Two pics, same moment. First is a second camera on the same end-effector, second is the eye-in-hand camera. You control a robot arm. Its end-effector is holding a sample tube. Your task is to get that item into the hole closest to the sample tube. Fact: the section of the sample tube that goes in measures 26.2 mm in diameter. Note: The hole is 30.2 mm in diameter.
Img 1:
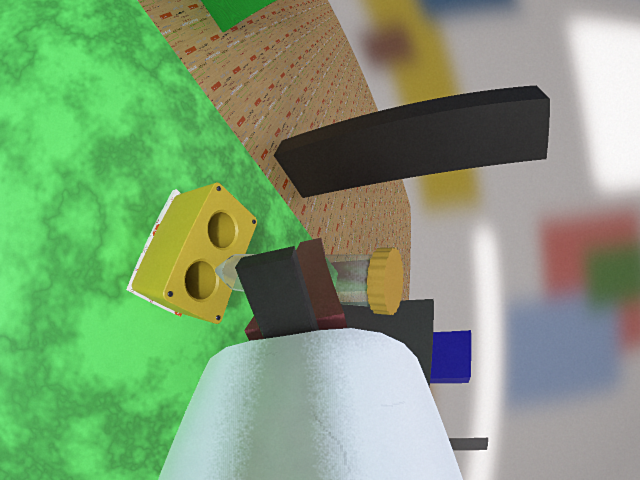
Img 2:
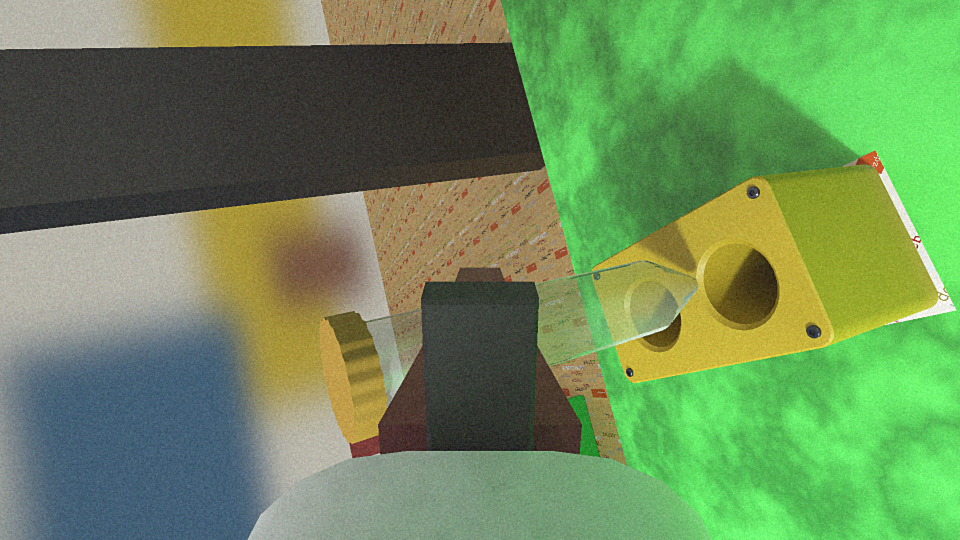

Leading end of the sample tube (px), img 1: x=218, y=270
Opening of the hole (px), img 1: x=202, y=280
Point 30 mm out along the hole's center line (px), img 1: x=227, y=283
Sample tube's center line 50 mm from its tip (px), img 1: x=263, y=274
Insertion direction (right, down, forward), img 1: [-0.86, 0.04, 0.50]
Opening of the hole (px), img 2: x=734, y=284
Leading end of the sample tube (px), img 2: x=691, y=284
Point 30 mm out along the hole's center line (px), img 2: x=675, y=299
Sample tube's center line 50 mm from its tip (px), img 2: x=590, y=311
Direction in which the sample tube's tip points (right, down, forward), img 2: [0.87, -0.17, 0.47]
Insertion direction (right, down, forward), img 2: [0.89, -0.15, 0.43]
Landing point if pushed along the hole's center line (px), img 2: x=705, y=280
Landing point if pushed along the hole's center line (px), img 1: x=212, y=270
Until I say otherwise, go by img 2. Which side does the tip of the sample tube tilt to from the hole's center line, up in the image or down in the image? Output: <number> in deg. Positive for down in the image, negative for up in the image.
-1
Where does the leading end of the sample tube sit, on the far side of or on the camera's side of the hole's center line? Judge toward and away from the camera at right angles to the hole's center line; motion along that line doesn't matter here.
Far side
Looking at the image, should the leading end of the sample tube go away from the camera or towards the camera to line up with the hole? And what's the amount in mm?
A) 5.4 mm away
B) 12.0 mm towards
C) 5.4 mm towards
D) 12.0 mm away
B
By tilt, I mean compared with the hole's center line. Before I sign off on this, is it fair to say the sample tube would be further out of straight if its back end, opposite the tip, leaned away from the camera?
No
